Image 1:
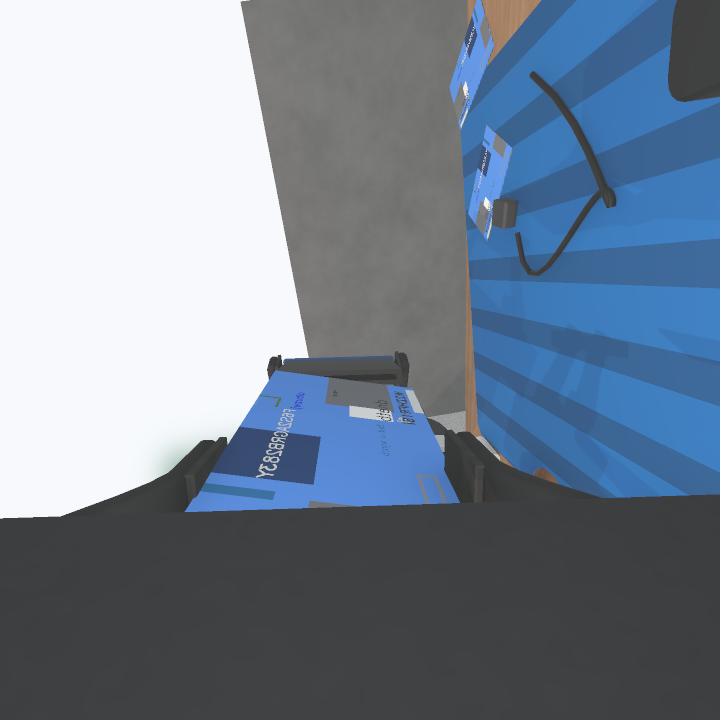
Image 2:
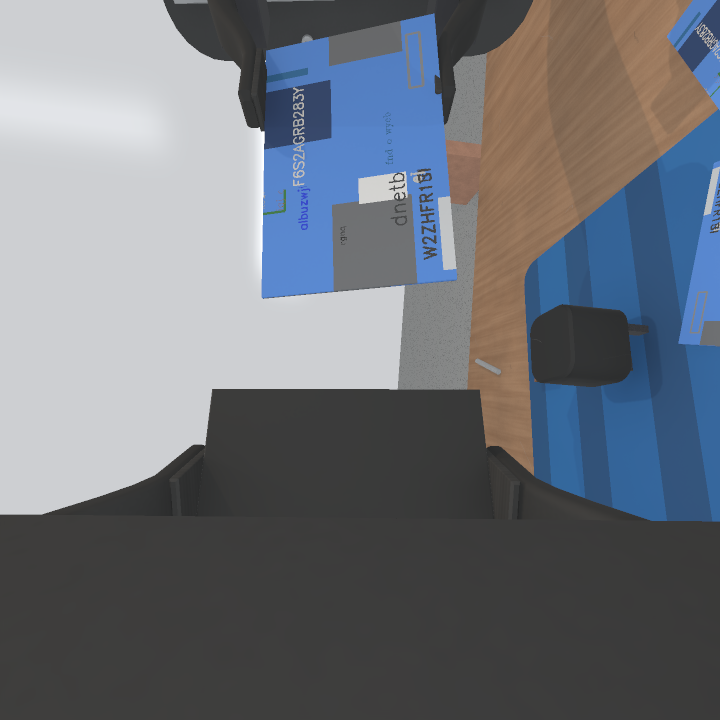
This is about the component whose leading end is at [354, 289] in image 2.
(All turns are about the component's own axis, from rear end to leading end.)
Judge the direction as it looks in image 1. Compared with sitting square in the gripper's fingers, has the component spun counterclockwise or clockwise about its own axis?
clockwise
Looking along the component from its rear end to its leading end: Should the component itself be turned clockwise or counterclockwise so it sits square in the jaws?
counterclockwise
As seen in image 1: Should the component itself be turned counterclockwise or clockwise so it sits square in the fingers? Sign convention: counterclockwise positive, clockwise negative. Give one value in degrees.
9
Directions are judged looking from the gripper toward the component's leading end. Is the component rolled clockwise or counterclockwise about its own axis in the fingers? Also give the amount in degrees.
9 degrees clockwise
